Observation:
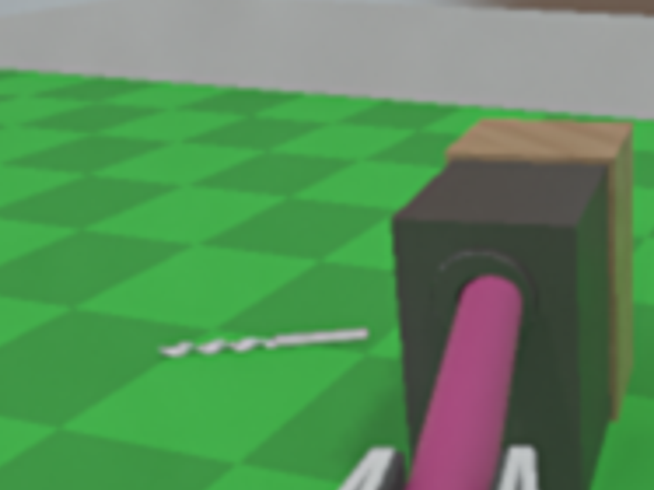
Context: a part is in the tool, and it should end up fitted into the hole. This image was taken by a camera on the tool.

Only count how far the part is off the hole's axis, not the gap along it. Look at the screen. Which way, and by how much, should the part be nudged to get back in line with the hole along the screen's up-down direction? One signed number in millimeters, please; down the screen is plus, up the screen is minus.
+12.6 mm
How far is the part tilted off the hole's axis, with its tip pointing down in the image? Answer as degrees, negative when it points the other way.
-0.2
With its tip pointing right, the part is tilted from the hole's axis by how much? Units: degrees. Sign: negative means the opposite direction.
-10.3
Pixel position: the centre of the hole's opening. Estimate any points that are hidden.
(482, 302)
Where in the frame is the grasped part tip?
(491, 304)
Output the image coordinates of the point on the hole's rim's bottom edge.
(484, 326)
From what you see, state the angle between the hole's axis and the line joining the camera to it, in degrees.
31.3°
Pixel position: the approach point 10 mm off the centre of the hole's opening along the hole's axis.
(468, 323)
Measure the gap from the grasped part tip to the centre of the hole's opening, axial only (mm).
25.3 mm
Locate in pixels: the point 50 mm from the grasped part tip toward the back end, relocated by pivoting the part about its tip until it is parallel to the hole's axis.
(388, 471)
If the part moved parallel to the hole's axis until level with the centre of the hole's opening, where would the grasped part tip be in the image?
(524, 250)
